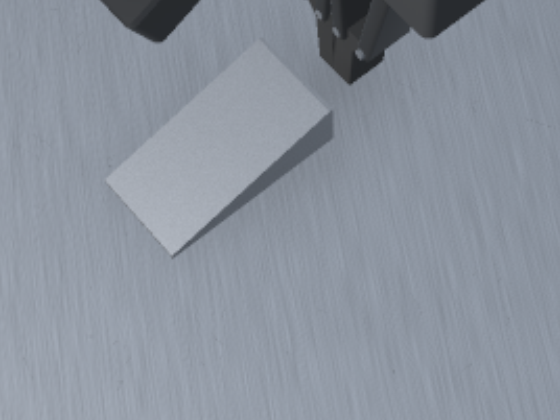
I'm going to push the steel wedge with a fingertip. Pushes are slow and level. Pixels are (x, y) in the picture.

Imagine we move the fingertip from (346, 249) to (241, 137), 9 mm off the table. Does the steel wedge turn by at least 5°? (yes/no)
no
